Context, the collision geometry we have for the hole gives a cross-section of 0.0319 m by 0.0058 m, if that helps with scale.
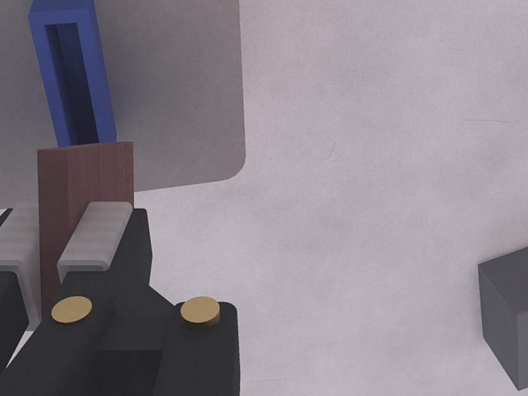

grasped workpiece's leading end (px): (124, 215)
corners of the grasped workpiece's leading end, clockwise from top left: (112, 141), (133, 141), (135, 288), (115, 288)
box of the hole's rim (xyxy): [44, 23, 103, 165]
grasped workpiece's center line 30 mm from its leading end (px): (73, 244)
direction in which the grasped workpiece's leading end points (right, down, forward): [0.00, -0.07, 1.00]
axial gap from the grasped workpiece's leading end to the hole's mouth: 16 mm
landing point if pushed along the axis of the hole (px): (123, 173)

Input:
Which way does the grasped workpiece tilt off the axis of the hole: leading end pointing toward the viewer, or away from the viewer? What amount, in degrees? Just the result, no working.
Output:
away, 27°

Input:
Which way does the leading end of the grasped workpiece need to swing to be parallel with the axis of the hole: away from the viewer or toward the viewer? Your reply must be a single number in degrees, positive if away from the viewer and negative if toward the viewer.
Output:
-27

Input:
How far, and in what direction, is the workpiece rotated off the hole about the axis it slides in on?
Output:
3 degrees clockwise

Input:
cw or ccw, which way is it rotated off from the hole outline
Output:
cw

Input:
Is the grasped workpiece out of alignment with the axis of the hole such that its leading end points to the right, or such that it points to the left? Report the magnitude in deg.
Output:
right, 17°

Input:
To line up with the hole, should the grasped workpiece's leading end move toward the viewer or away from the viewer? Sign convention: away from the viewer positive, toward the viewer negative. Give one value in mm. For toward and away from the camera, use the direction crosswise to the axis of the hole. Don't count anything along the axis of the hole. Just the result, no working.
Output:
-18

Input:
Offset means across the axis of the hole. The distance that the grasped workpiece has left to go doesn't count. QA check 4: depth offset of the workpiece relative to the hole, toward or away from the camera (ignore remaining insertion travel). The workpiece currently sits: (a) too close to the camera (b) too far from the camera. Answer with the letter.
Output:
b

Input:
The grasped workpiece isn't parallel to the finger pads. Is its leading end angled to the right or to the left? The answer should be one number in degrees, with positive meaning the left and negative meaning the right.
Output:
0
